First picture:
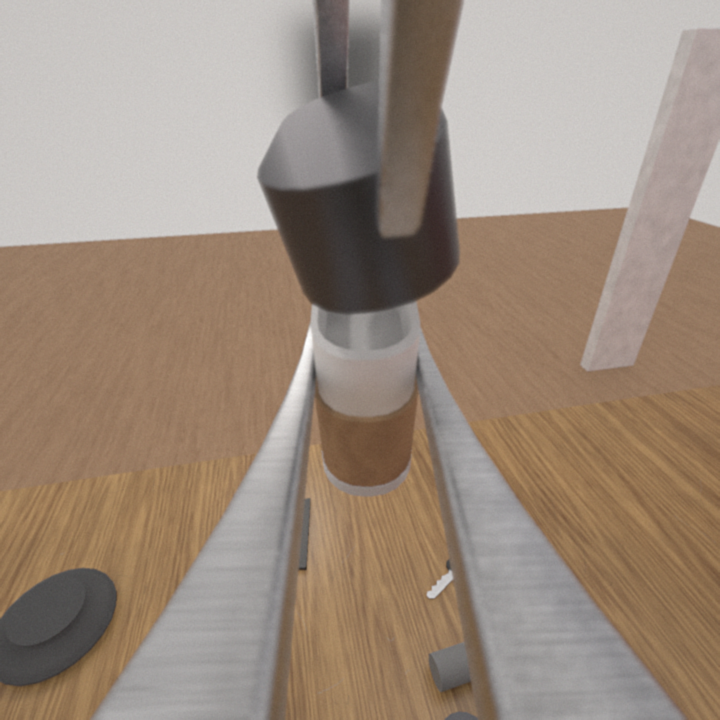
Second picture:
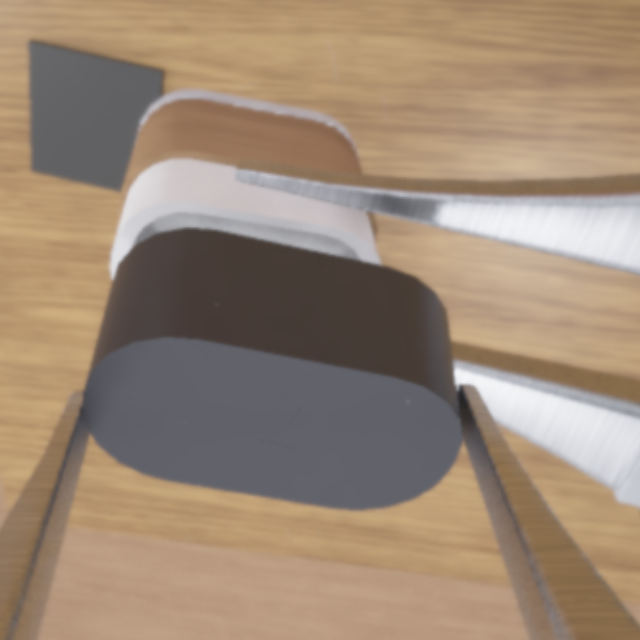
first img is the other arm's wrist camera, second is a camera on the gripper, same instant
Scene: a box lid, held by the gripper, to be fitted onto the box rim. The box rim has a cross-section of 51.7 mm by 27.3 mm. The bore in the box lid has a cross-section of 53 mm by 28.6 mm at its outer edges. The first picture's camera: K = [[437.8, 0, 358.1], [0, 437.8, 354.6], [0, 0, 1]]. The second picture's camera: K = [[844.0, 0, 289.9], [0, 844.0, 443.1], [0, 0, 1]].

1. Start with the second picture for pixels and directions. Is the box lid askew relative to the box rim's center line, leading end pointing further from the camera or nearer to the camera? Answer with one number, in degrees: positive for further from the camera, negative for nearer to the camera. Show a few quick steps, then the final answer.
Leading end at (281, 323)
20 mm back along its center line: (275, 411)
If it were straight, that would be at (285, 391)
The difference has a component of 21.7 px further from the camera
At about 5.27 px/mm, that's 21.7 / 5.27 = 4.1 mm
Its back end leans asin(4.1 / 20) = 12° that way, so its leading end points nearer to the camera
=> -12

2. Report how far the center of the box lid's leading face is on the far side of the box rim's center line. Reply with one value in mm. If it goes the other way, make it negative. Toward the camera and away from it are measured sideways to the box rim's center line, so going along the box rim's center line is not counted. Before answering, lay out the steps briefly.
The second picture: leading end at (281, 323), box rim at (248, 282)
The first picture: leading end at (378, 235), box rim at (363, 291)
Let g be the gap along the axis, d the offset away from the second picture's camera, and s the offset to the right in the second picture
s ≈ 5.5 mm
In the second picture it looks 6.9 mm out along the axis: 0.47 g + 0.88 d - 0.03 s = 6.9
In the first picture it looks 12.8 mm out along the axis: 0.8 g - 0.13 d - 0.58 s = 12.8
Solving: g = 19.6 mm, d = -2.4 mm
=> -2.4

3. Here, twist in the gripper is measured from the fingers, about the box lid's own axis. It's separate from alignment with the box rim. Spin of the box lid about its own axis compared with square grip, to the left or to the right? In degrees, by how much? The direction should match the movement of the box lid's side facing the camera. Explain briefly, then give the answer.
Across its leading end, its midline runs from (111, 289) to (440, 355)
Square in the fingers, that would run from (112, 318) to (450, 329)
So it's rolled about 13° to the right
=> Right, 13°

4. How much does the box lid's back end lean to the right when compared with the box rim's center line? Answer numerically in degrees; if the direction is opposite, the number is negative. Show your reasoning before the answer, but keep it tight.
Leading end at (281, 323)
20 mm back along its center line: (275, 411)
If it were straight, that would be at (285, 391)
The difference has a component of 10.0 px to the left
At about 6.5 px/mm, that's 10.0 / 6.5 = 1.5 mm
Its back end leans asin(1.5 / 20) = 4° that way, so its leading end points to the right
=> -4

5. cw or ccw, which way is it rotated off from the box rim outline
cw

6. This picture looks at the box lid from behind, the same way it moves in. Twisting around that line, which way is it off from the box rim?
Clockwise.

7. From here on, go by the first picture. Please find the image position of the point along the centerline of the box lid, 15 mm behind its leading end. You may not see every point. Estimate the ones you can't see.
(363, 170)

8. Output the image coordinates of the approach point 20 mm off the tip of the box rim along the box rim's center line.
(362, 223)

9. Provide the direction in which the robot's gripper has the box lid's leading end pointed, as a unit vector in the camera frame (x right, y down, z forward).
[0.24, 0.71, 0.66]

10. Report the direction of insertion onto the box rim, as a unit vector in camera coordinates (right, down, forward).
[0.02, 0.71, 0.71]

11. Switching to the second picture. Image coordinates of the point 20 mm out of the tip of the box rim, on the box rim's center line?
(249, 337)

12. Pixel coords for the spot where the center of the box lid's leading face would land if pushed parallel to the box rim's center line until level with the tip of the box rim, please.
(277, 270)

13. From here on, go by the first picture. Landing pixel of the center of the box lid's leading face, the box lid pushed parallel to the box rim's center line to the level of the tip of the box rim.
(377, 302)
